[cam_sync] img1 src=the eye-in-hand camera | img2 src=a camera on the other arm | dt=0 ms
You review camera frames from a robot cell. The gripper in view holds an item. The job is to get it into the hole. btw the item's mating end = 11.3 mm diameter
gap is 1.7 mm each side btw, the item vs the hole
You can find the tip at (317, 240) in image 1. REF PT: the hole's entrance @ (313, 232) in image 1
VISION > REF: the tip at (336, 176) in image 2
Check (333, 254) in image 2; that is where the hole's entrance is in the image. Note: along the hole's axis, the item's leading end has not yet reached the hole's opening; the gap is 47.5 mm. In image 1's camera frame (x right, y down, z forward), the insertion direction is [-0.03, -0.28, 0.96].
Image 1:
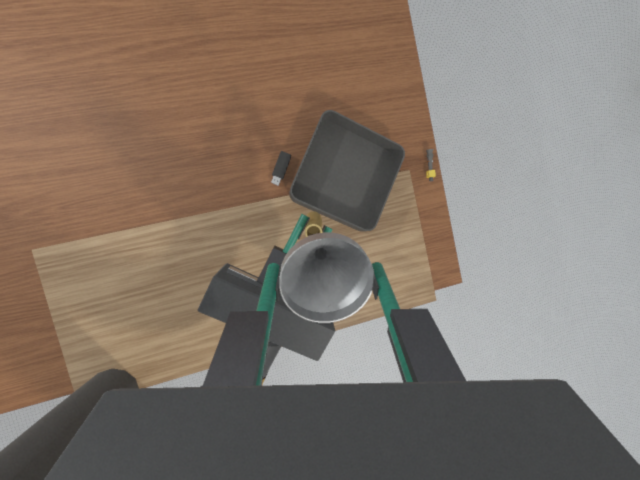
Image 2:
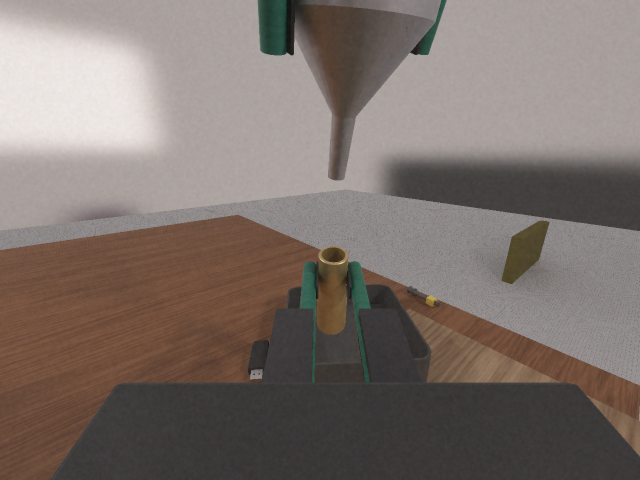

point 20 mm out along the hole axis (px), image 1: (313, 237)
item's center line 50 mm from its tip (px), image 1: (323, 264)
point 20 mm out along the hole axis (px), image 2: (334, 227)
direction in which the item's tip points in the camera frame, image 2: [-0.08, 0.80, 0.60]
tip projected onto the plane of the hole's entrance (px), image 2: (333, 247)
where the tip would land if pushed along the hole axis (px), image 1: (316, 227)

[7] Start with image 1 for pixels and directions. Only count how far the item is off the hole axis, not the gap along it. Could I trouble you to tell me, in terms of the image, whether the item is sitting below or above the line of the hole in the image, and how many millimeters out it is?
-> Above, 5.9 mm

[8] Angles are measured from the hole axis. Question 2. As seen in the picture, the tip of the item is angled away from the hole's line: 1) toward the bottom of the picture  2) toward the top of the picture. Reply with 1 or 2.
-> 2

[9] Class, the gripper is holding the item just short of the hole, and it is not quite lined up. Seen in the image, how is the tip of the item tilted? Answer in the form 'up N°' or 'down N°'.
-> up 4°

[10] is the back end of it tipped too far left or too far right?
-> right

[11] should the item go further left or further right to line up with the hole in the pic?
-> further left

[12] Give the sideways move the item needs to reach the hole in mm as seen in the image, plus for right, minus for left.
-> -3.5 mm

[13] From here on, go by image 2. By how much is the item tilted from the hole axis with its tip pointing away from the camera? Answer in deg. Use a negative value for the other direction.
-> 1

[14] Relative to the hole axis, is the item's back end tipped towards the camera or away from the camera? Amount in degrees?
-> towards, 1°
